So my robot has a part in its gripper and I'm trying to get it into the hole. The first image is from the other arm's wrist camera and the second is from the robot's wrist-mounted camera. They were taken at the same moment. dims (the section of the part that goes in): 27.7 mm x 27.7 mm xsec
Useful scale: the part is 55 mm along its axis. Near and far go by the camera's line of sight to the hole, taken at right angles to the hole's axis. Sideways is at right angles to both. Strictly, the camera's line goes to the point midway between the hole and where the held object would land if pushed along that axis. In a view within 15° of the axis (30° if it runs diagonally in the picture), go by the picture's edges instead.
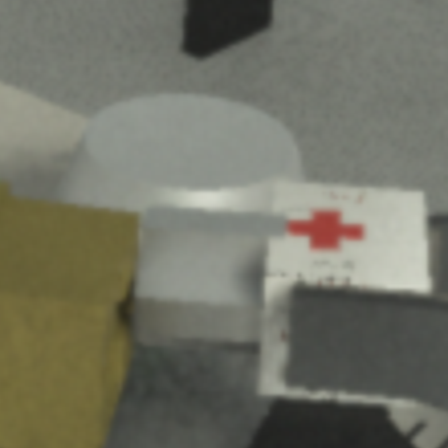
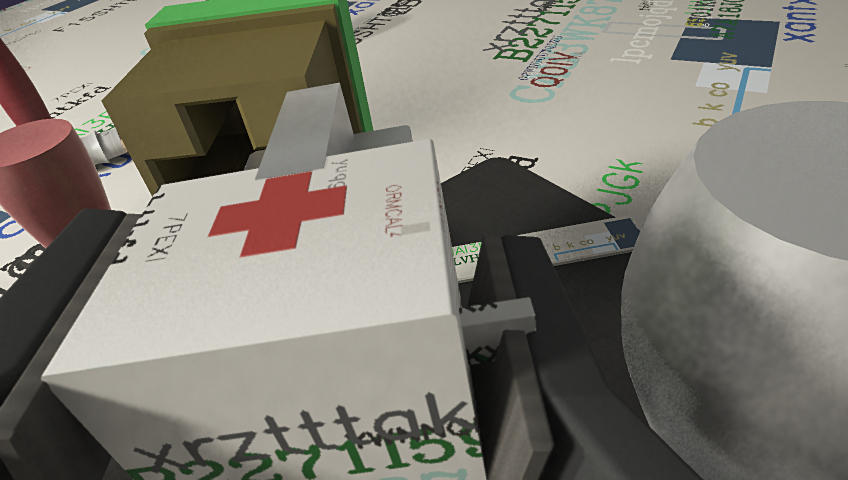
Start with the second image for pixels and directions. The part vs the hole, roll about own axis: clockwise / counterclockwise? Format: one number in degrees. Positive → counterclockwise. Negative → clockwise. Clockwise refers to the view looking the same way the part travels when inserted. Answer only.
+2
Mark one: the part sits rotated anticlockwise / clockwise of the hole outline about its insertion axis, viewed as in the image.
anticlockwise
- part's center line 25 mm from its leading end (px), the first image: x=267, y=284
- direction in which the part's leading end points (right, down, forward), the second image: [-0.05, -0.61, 0.79]
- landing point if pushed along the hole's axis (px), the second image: x=337, y=156
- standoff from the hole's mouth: 0.9 mm
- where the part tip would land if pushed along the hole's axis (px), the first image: x=137, y=274
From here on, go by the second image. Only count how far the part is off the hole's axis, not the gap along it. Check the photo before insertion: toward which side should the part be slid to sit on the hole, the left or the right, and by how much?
The left, 15.3 mm
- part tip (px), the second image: x=336, y=158
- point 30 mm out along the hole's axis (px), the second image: x=183, y=295
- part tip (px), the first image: x=142, y=275
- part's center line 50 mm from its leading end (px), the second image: x=299, y=395
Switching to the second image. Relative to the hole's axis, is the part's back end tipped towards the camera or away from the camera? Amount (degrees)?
towards, 3 degrees
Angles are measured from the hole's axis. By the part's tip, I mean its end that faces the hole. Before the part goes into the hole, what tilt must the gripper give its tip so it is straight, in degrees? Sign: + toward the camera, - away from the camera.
+3°
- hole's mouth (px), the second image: x=236, y=176
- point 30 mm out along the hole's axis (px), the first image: x=277, y=355
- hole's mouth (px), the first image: x=119, y=334
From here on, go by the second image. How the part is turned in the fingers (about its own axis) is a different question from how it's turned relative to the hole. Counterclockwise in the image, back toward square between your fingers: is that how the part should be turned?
No
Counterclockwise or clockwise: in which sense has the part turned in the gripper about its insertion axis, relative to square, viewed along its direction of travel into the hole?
Counterclockwise
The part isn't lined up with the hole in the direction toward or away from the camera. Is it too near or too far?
Too near
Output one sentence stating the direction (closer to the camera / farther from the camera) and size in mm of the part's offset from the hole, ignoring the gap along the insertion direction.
The part is 11.4 mm closer to the camera.
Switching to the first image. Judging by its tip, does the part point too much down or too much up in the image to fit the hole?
down
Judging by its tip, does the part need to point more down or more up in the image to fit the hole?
up
